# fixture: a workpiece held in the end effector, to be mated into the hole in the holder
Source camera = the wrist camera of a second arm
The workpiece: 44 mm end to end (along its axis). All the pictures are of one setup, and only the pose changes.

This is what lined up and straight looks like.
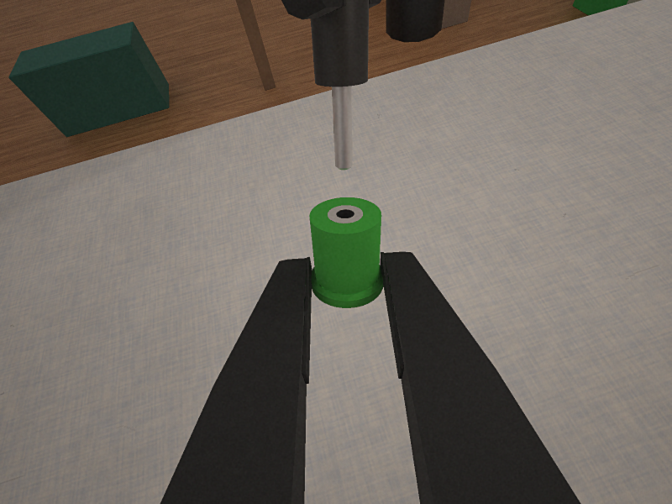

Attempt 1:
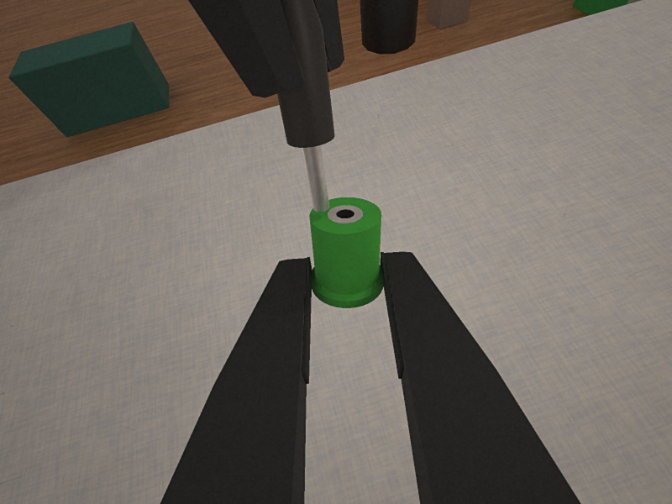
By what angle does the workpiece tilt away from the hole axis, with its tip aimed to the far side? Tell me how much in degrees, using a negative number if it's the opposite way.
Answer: 2
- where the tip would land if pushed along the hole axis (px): (322, 214)
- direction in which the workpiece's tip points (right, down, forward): [0.11, 0.78, 0.62]
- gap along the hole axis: 0.2 cm

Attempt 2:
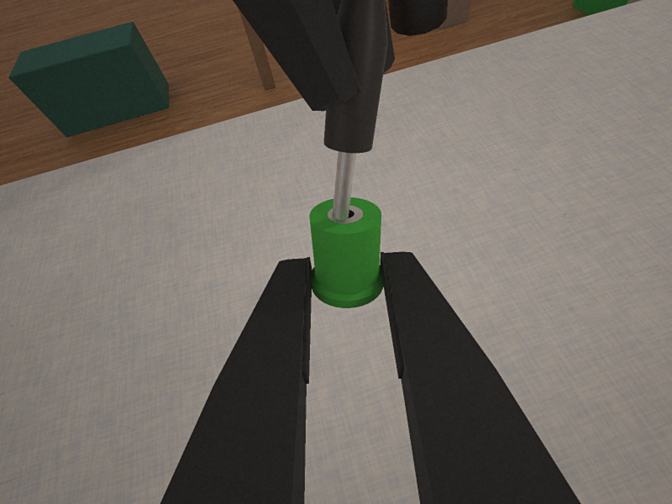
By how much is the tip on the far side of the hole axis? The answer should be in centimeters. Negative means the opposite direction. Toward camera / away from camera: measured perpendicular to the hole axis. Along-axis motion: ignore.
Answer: -0.3
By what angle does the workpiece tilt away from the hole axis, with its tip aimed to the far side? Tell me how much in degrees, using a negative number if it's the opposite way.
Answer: -2
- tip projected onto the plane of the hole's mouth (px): (340, 219)
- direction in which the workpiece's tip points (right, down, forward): [-0.09, 0.82, 0.57]
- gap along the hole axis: 0.0 cm

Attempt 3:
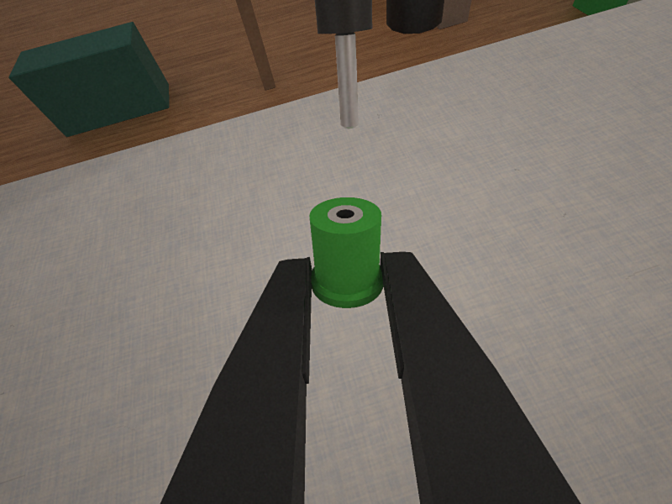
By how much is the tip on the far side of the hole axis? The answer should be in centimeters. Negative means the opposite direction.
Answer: 0.3
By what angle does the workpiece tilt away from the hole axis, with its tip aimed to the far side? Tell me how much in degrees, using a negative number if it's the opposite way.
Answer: 0
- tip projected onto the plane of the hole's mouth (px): (351, 207)
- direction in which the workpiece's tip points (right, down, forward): [0.08, 0.80, 0.59]
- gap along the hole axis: 2.0 cm

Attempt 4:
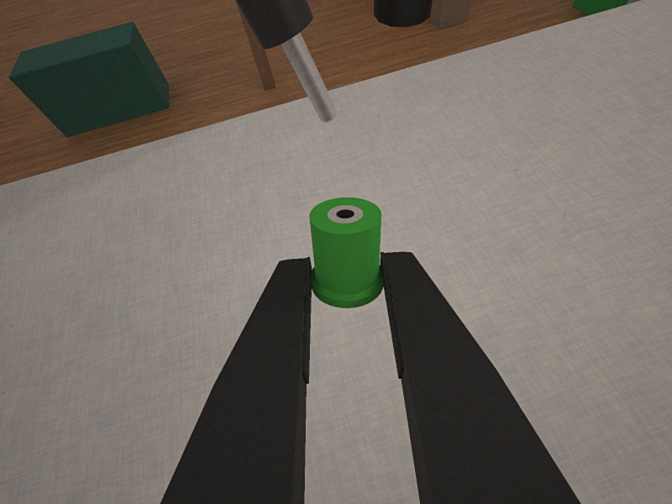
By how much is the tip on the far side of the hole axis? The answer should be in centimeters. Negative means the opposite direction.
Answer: 0.1
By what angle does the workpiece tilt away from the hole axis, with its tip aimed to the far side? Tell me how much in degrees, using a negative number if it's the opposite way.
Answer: 14
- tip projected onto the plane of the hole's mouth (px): (334, 211)
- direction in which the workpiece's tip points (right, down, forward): [0.41, 0.57, 0.71]
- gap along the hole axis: 2.3 cm

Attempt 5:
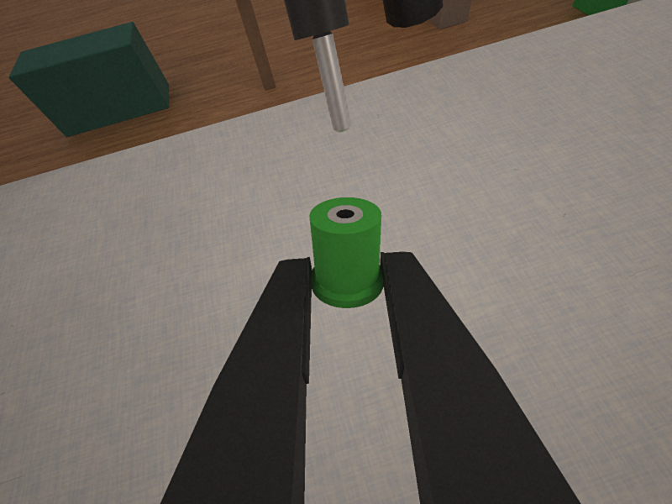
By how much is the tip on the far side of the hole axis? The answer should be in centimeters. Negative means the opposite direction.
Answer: 0.0
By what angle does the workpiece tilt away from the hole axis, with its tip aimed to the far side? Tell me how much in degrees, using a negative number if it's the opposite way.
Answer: -1
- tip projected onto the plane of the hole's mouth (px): (345, 214)
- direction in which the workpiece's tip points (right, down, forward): [0.23, 0.80, 0.56]
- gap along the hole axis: 2.1 cm

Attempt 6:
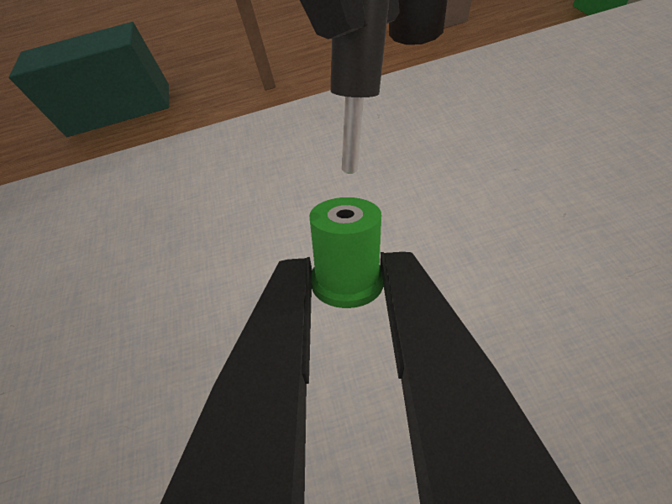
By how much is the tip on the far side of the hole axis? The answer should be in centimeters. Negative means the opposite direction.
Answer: 0.4
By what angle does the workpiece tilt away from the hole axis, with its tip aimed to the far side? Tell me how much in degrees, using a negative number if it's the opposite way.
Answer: 0
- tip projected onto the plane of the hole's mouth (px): (350, 205)
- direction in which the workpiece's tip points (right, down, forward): [-0.04, 0.81, 0.59]
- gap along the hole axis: 0.9 cm
